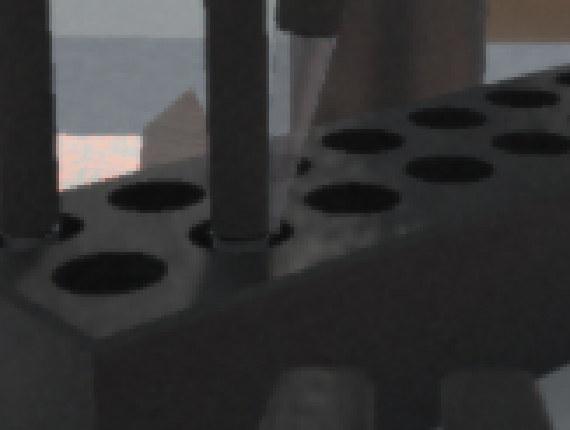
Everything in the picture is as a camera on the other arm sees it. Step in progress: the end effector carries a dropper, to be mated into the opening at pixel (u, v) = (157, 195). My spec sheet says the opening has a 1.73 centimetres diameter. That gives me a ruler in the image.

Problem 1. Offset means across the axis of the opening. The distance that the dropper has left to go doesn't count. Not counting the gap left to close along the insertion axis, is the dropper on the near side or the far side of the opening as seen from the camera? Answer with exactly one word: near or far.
near

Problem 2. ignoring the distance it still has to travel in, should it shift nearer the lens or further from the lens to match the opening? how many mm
further from the lens, 33.0 mm

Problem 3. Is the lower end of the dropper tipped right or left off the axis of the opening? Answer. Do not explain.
left

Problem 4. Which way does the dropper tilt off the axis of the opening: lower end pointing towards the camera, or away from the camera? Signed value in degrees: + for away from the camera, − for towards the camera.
2
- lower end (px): (271, 230)
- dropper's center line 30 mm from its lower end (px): (303, 42)
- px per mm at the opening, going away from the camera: 1.9
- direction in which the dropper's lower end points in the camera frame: [-0.18, 0.95, 0.24]
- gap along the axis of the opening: 5.2 mm
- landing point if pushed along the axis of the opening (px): (272, 261)
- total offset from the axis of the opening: 37.8 mm
